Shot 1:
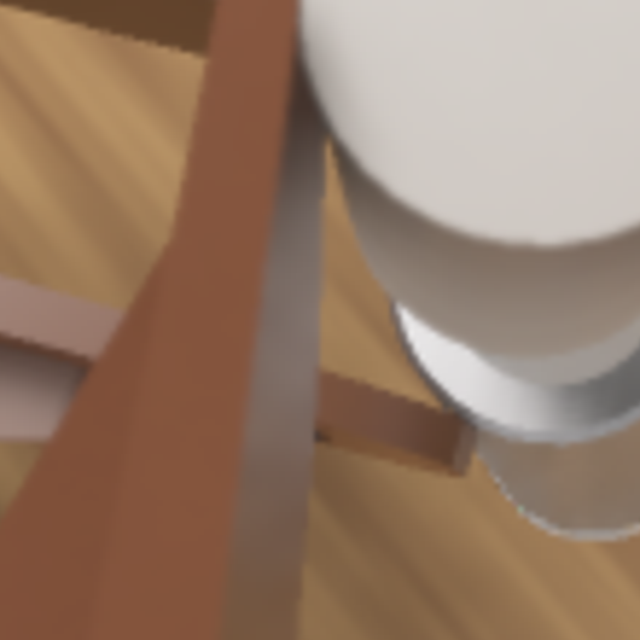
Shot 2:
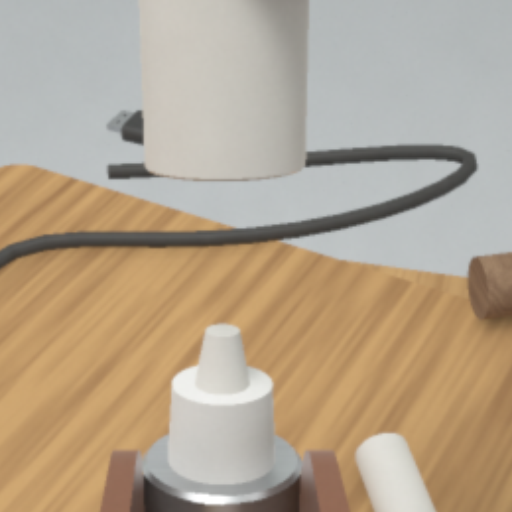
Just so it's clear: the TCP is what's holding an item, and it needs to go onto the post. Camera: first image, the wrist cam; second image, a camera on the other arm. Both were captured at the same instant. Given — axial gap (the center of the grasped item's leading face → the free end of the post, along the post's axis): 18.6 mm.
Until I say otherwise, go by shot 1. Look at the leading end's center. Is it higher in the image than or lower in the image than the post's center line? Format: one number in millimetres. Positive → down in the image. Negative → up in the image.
0.2

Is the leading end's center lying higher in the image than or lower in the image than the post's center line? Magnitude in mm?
lower, 0.2 mm

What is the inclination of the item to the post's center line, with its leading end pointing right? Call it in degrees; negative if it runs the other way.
-3

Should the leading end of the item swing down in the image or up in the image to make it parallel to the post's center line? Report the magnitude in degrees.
0°

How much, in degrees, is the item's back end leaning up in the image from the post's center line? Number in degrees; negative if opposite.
0
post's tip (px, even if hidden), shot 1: (540, 229)
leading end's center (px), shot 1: (525, 175)
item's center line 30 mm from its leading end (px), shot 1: (536, 49)
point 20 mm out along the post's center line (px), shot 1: (523, 167)
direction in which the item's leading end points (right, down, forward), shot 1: [0.00, 0.30, 0.95]
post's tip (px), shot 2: (222, 330)
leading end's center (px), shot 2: (225, 167)
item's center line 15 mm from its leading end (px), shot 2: (224, 16)
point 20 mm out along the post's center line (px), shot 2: (223, 153)
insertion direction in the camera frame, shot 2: [0.00, 0.90, 0.44]
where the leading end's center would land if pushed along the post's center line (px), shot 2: (224, 330)
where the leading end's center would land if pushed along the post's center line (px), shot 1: (541, 233)

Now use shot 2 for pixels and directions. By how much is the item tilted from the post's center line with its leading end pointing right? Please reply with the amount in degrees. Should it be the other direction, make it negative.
1
